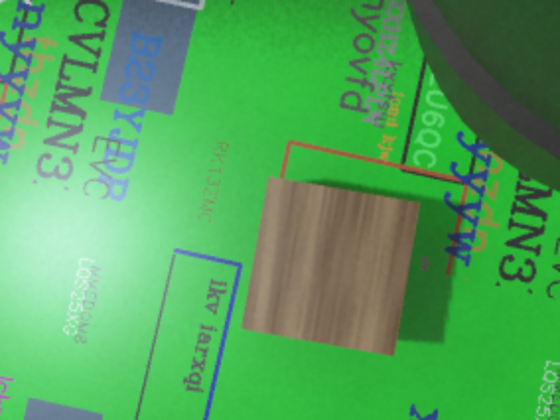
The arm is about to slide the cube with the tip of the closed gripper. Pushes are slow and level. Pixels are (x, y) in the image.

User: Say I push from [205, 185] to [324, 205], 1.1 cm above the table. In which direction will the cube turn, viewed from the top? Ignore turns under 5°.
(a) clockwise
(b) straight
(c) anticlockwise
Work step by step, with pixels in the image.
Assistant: In the image, it goes mostly right.
The center of mass is at [330, 263].
The push's line passes above the center of mass.
Pushing right, above the center of mass, turns it clockwise.
Answer: a
